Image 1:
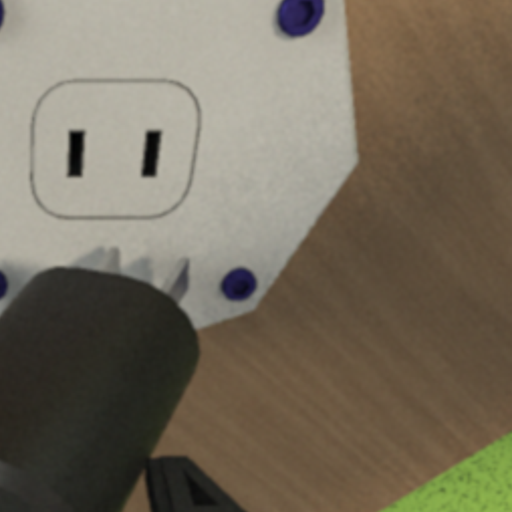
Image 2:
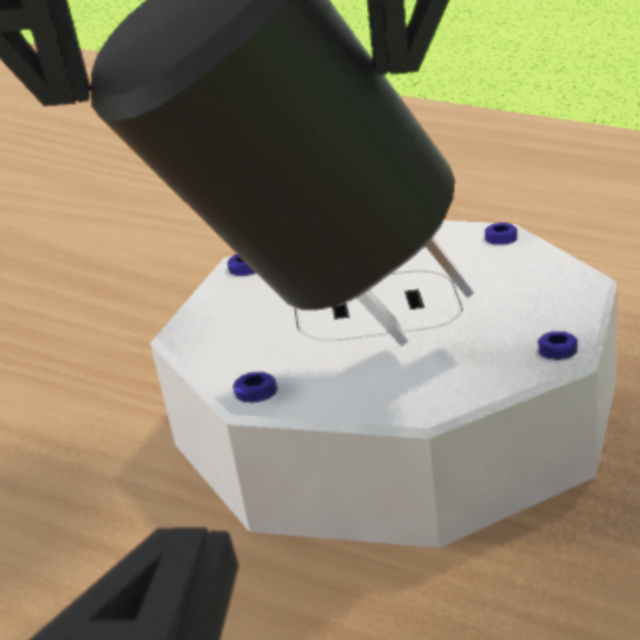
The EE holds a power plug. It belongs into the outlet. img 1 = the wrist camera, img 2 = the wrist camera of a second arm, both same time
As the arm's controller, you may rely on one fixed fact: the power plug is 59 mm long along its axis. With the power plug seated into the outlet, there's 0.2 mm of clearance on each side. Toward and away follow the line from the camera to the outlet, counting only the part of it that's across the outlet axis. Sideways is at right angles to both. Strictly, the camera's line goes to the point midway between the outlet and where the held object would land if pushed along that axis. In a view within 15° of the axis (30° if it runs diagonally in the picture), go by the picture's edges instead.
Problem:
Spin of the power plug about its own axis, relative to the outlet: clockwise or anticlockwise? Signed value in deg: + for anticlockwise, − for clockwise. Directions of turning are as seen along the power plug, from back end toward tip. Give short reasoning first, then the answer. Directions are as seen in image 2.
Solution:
Across its tip, its midline runs from [396, 336] to [469, 283]
Matched to the outlet, that would run from [395, 333] to [470, 286]
So it's rolled about 7° anticlockwise
=> 7
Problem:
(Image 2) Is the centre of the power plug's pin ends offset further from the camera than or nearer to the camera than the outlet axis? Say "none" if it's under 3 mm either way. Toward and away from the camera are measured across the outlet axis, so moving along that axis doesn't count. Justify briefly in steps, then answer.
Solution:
Image 2: tip at [432, 310], outlet at [377, 304]
Image 1: tip at [150, 266], outlet at [113, 154]
Let g be the gap along the axis, d the offset away from image 2's camera, and s the offset to the right in image 2
s ≈ 8.8 mm
In image 2 it looks -1.8 mm out along the axis: 0.89 g + 0.45 d - 0.01 s = -1.8
In image 1 it looks 19.7 mm out along the axis: 0.29 g - 0.8 d + 0.52 s = 19.7
Solving: g = 6.5 mm, d = -16.6 mm
=> Nearer
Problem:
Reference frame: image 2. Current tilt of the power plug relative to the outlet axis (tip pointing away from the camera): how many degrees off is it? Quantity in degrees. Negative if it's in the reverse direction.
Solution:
17
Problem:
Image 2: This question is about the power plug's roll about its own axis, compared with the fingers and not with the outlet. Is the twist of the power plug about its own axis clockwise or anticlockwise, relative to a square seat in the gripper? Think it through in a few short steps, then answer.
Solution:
Across its tip, its midline runs from [396, 336] to [469, 283]
Square in the fingers, that would run from [394, 331] to [471, 288]
So it's rolled about 10° anticlockwise
=> Anticlockwise
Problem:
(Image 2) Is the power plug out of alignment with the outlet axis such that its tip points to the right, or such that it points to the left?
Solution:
Right
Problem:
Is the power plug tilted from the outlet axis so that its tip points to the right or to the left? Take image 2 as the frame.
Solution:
Right
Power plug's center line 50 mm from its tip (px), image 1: [12, 470]
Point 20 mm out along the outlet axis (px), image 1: [130, 193]
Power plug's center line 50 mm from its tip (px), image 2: [227, 70]
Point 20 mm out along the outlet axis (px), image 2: [364, 192]
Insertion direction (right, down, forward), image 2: [0.02, 0.81, 0.58]
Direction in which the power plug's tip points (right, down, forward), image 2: [0.43, 0.50, 0.75]
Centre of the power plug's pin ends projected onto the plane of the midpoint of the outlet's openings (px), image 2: [435, 346]
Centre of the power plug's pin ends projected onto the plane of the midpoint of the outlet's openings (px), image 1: [144, 251]
